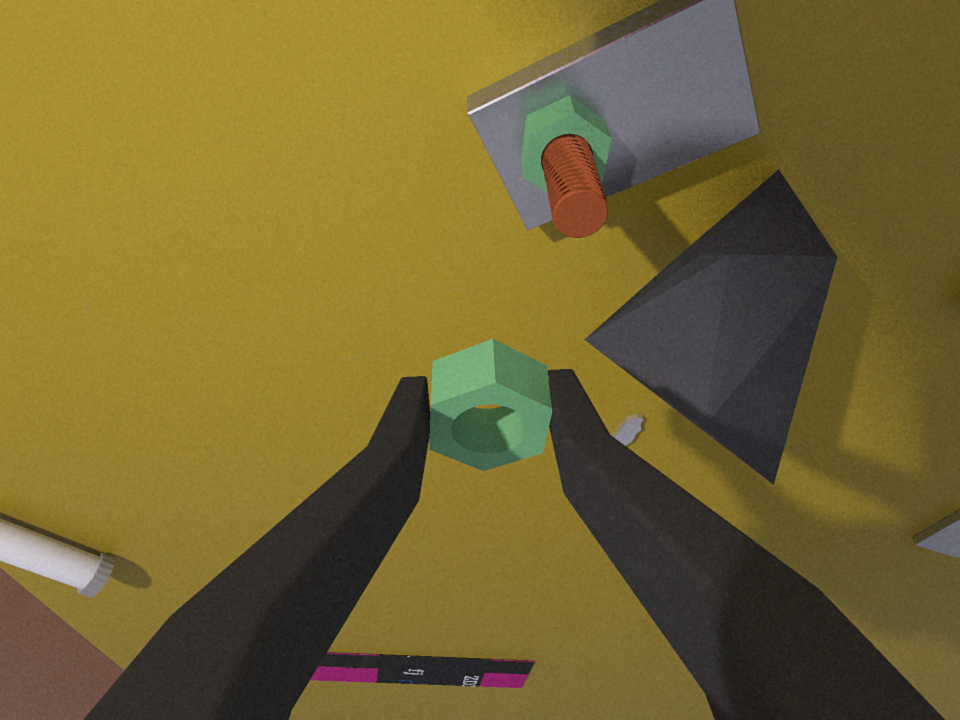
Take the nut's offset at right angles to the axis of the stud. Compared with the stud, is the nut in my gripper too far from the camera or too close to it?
It's too far from the camera.
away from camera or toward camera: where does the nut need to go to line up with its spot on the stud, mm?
toward camera, 5 mm
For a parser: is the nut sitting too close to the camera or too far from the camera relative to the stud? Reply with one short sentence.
It is too far from the camera.
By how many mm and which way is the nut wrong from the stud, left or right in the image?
22 mm left
